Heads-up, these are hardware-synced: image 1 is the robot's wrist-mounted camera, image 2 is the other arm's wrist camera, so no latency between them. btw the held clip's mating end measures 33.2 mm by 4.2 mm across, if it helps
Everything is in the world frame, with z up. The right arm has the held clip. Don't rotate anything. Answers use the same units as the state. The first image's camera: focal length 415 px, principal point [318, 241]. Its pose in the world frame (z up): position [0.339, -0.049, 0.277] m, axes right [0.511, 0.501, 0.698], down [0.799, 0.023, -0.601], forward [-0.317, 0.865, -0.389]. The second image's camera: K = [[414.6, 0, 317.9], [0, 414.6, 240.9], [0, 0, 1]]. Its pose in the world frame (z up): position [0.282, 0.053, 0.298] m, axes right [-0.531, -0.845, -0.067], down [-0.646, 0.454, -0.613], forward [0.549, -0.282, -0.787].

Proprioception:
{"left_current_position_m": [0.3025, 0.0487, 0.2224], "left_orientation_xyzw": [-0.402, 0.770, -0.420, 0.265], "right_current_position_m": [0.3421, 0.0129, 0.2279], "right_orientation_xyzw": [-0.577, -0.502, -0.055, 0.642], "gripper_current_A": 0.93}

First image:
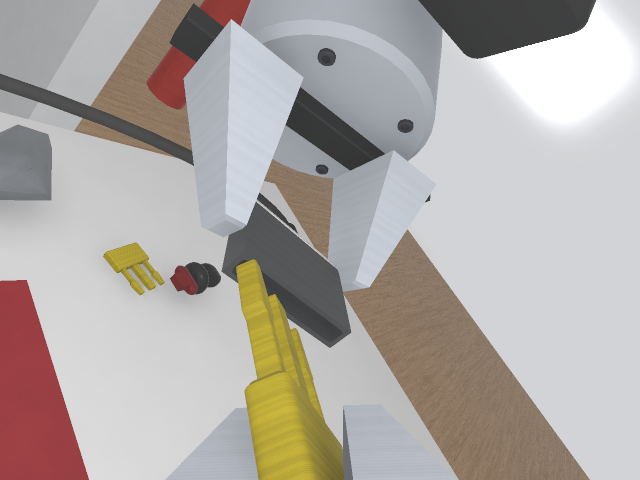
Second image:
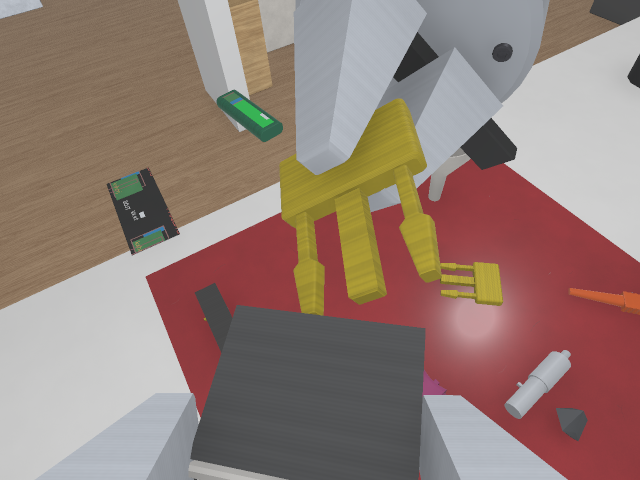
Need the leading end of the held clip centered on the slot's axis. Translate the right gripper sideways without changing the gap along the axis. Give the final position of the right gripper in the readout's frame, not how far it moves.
[0.3469, 0.0180, 0.2270]
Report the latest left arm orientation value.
[-0.402, 0.770, -0.420, 0.265]
